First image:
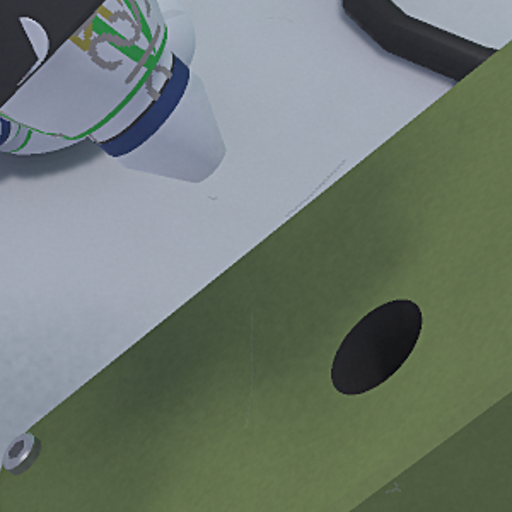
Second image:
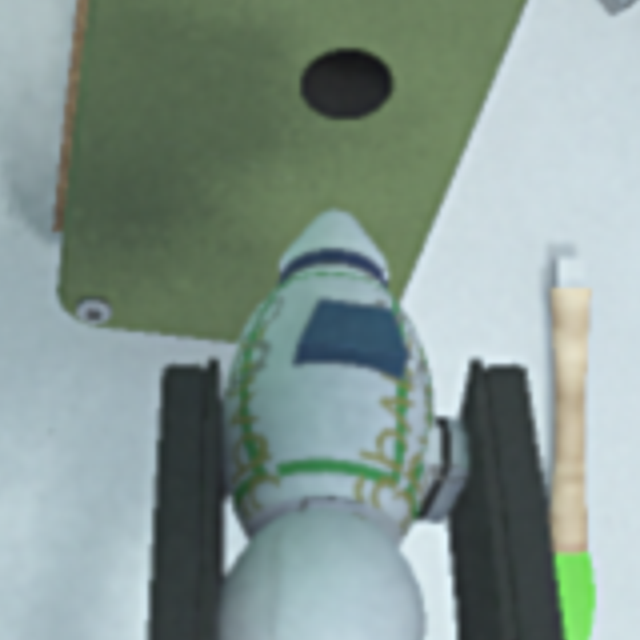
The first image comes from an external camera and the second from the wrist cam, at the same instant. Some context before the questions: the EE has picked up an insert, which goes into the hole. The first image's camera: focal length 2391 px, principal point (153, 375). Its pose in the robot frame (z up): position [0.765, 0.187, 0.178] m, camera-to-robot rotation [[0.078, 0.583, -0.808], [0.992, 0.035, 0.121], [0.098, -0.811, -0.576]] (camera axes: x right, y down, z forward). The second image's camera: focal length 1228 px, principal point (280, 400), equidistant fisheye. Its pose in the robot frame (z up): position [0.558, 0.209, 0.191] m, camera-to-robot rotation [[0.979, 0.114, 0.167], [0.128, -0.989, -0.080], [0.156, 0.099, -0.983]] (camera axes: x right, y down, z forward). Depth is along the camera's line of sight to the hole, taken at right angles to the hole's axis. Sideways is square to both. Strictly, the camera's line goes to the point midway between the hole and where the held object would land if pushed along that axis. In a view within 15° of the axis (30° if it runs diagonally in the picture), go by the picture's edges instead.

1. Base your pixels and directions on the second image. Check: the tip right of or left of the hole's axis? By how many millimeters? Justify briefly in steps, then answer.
Tip at (334, 225), hole at (346, 85)
Gap along the axis ≈ 24.7 mm
Pushed straight in, it lands at (326, 72)
Its miss has a component of 19.4 px left
Scale that way ≈ 8.73 px/mm
Offset = 19.4 / 8.73 = 2.2 mm
Final answer: Left, 2.2 mm
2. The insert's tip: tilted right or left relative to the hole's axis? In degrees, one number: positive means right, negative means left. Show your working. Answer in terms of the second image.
Tip at (334, 225)
30 mm back along its center line: (326, 482)
If it were straight, that would be at (347, 479)
The difference has a component of 21.6 px left
At about 11.74 px/mm, that's 21.6 / 11.74 = 1.8 mm
Its tail end leans asin(1.8 / 30) = 3° that way, so its tip points right
Final answer: 3
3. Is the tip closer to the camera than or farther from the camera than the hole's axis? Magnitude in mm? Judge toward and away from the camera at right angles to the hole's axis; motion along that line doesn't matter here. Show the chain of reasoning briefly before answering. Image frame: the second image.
The second image: tip at (334, 225), hole at (346, 85)
The first image: tip at (208, 164), hole at (376, 346)
Let g be the gap along the axis, d the offset away from the second image's camera, and s the offset to the right in the second image
s ≈ -2.2 mm
In the second image it looks 14.0 mm out along the axis: 0.63 g + 0.78 d + 0.01 s = 14.0
In the first image it looks 22.1 mm out along the axis: 0.85 g + 0.02 d - 0.53 s = 22.1
Solving: g = 24.7 mm, d = -2.0 mm
Final answer: Closer, 2.0 mm
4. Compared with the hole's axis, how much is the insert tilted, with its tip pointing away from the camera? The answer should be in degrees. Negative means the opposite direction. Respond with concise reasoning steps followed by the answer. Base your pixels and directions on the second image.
If it were straight, the insert would be seen about 46° from end-on
It's seen about 47° from end-on
Its tail end leans 47 - 46 = 1° farther from the camera, so its tip points closer to the camera
Final answer: -1
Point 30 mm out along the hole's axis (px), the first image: (160, 151)
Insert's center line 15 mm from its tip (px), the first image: (88, 58)
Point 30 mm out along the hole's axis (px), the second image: (360, 277)
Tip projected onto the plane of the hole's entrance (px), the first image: (382, 322)
